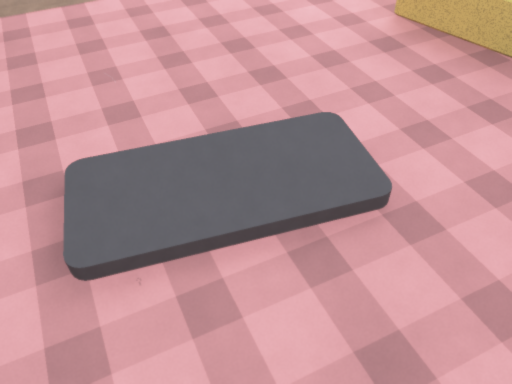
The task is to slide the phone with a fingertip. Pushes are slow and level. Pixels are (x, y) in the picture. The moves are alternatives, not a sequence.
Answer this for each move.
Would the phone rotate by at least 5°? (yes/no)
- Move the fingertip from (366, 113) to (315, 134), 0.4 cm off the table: no
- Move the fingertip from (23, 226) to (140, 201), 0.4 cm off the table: no
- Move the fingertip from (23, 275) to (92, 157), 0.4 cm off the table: yes
